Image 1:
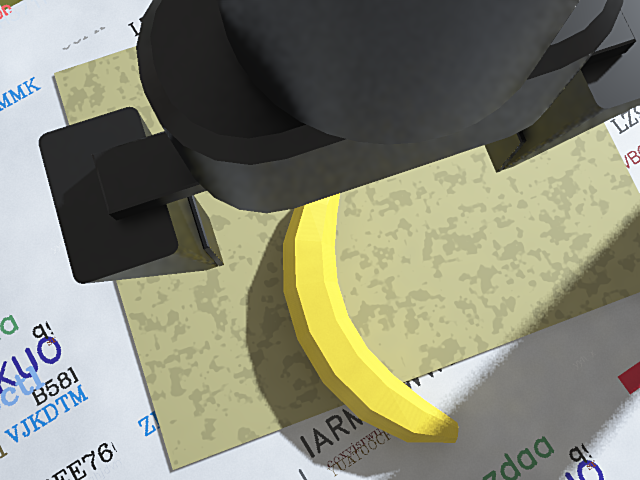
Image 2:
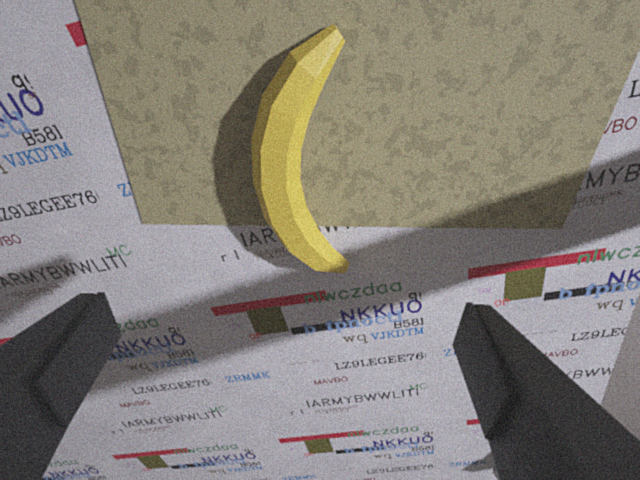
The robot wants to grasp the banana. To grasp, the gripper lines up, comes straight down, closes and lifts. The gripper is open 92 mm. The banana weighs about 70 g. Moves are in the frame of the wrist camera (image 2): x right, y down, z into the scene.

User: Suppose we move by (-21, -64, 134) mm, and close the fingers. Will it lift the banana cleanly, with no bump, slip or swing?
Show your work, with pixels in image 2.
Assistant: Open fingertips: (199, 169) and (346, 173)
Their height above the table: 7 mm
Way in: clear.
The fingers overlap it by 19 mm from their tips.
Width at the pads: 30 mm
Once gripped, the pads press on it about 5° from head-on.
Weight: about 70 g
Center of mass: (292, 178), 10 mm horizontally from the middle of where it's gripped
The pads can hold that.
Answer: Yes.
